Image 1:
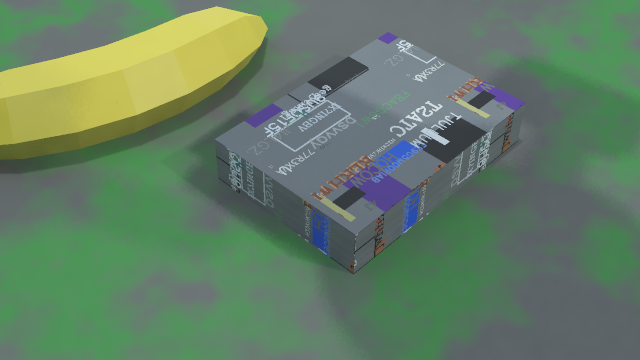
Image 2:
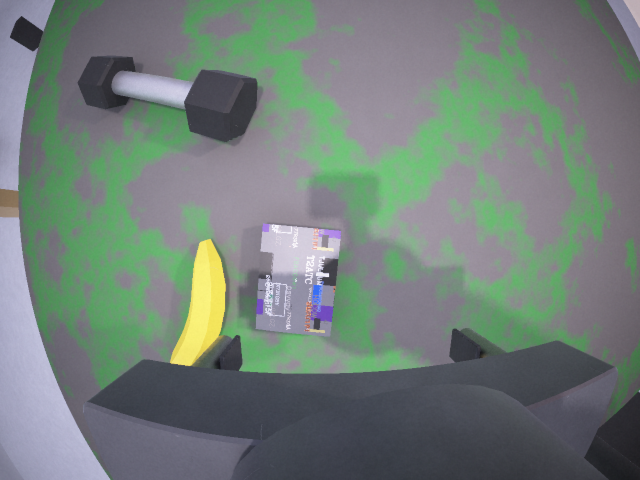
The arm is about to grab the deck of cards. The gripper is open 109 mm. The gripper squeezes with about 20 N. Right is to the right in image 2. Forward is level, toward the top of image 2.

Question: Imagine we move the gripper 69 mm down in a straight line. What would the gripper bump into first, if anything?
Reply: Nothing
